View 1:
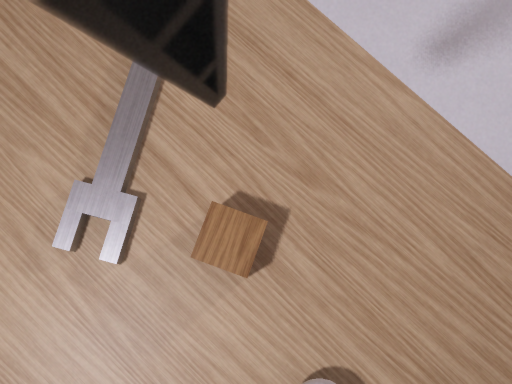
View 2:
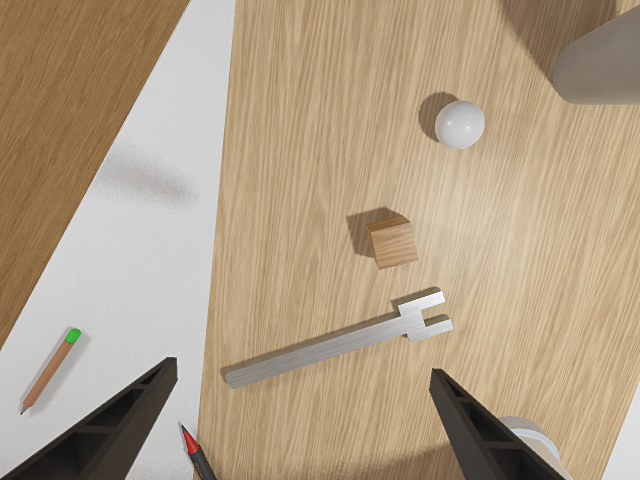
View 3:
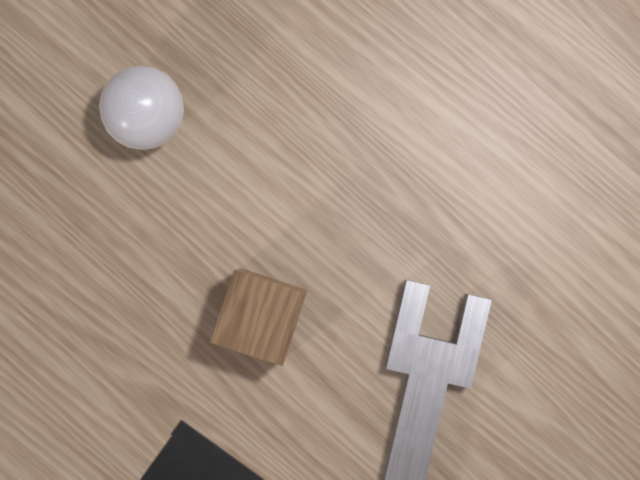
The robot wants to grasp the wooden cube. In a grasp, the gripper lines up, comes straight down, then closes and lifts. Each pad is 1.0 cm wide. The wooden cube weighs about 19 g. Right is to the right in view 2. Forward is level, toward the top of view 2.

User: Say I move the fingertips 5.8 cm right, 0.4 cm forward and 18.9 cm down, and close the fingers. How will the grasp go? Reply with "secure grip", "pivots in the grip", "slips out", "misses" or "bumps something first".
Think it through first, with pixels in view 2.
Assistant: Open fingertips: (323, 239) and (436, 245)
Their height above the table: 0.3 cm
Way in: clear.
The fingers overlap it by 2.8 cm from their tips.
Width at the pads: 3.4 cm
Once gripped, the pads press on it about 10° from head-on.
Weight: about 19 g
Center of mass: (391, 241), 0.5 cm horizontally from the middle of where it's gripped
The pads can hold that.
Answer: secure grip

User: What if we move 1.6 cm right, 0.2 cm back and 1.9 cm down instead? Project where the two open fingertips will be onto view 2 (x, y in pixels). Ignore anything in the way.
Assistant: (230, 348) and (454, 357)

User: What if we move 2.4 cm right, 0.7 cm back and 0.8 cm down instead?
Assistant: (246, 372) and (483, 382)

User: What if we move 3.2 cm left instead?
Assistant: (90, 369) and (345, 380)

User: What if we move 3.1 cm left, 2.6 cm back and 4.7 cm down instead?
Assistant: (152, 363) and (340, 371)

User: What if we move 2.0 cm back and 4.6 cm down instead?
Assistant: (212, 353) and (402, 361)

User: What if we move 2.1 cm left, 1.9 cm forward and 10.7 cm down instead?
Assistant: (199, 247) and (351, 255)

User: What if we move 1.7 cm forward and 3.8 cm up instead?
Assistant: (123, 392) and (473, 407)

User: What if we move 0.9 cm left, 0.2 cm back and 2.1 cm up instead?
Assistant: (128, 410) and (421, 421)
